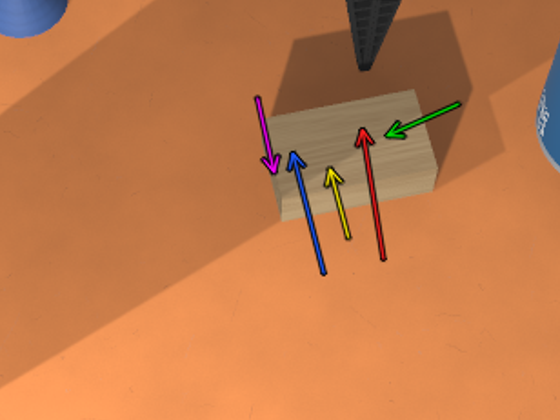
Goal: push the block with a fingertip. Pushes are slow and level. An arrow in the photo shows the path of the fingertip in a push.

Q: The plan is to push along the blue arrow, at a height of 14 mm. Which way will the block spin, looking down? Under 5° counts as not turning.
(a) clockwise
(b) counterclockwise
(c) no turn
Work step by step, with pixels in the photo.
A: The push goes from (323, 273) to (292, 153).
In the photo, it goes mostly up.
The center of mass is at (347, 155).
The push's line passes left of the center of mass.
Pushing up, left of the center of mass, turns it clockwise.
Answer: a
